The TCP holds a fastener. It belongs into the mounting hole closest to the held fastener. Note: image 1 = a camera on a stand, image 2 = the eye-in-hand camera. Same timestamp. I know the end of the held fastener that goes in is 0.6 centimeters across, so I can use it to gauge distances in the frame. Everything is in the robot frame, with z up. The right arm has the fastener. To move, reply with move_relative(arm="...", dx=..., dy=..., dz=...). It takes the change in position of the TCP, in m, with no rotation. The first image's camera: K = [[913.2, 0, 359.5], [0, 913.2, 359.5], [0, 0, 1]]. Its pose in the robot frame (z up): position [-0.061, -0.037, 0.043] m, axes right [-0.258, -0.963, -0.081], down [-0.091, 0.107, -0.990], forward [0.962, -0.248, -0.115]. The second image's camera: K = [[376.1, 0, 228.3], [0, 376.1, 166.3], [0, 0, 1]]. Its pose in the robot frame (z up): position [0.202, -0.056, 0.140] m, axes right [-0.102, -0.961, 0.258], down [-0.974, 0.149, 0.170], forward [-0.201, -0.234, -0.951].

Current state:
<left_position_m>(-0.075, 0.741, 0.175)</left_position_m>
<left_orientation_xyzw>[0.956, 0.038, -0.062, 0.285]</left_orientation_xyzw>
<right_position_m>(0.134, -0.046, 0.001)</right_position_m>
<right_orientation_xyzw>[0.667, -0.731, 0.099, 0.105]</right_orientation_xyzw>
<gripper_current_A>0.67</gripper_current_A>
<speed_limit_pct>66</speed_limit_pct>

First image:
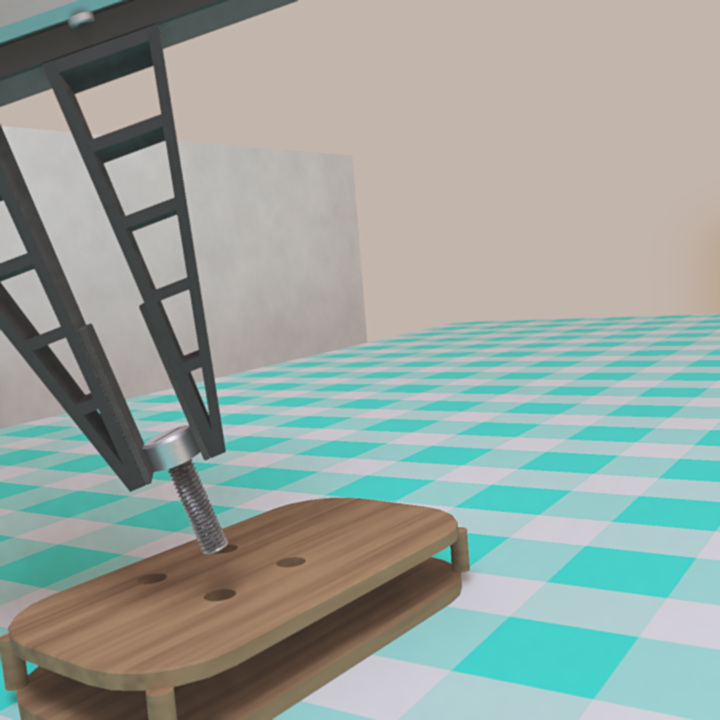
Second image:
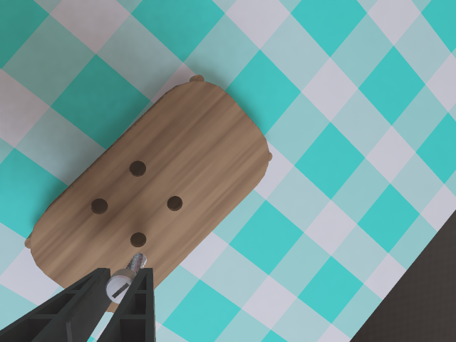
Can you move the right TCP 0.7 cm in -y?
move_relative(arm="right", dx=0.000, dy=-0.007, dz=0.000)
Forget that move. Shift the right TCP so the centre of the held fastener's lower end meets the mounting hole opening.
move_relative(arm="right", dx=0.004, dy=0.000, dz=-0.012)
